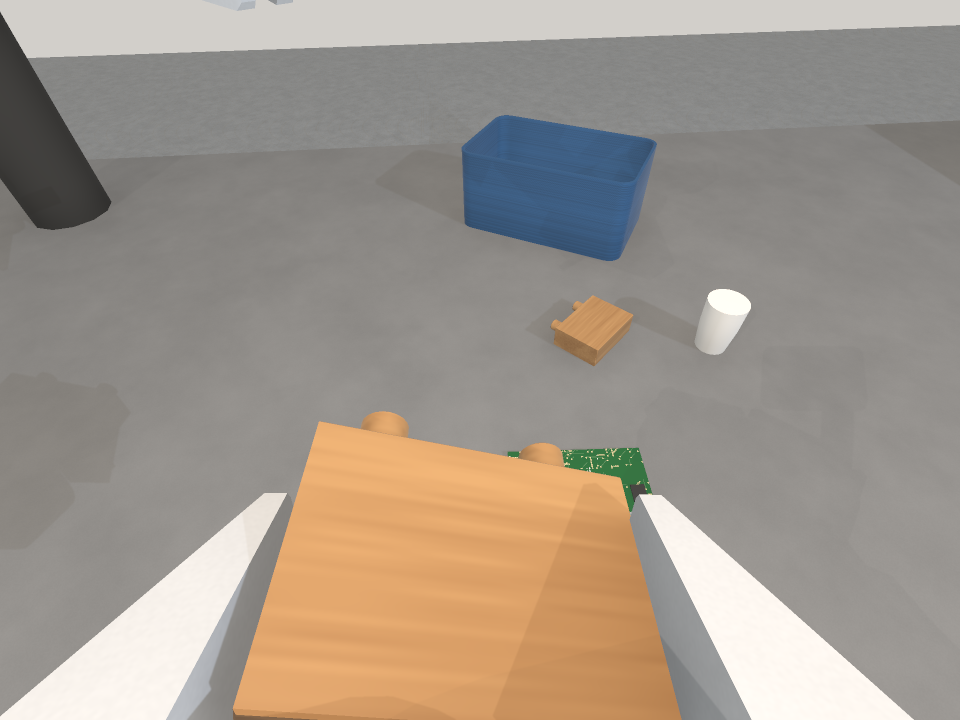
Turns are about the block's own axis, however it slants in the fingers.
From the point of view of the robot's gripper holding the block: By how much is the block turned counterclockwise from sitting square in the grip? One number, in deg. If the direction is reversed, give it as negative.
-16
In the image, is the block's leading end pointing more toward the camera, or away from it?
away
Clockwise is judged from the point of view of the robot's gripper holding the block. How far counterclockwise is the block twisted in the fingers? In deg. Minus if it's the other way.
-16
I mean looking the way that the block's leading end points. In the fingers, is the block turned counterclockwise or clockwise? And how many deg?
clockwise, 16 degrees
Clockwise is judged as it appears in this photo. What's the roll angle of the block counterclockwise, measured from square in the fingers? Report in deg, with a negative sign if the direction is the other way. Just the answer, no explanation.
-16
